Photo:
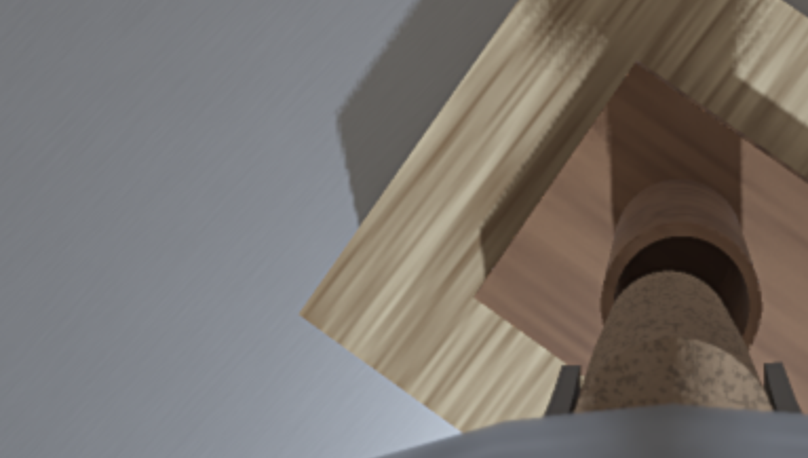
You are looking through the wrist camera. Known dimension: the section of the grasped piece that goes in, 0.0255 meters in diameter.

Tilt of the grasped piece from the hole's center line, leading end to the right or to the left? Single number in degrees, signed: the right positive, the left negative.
-1
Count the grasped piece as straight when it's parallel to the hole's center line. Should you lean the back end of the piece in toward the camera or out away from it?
away
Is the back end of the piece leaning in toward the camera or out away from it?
toward
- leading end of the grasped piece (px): (668, 336)
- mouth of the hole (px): (681, 305)
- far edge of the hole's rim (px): (683, 375)
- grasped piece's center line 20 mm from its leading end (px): (670, 389)
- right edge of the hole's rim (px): (749, 303)
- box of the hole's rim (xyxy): [613, 235, 749, 375]
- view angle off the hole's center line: 21 deg
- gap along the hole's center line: 12.8 mm
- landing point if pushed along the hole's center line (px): (668, 308)
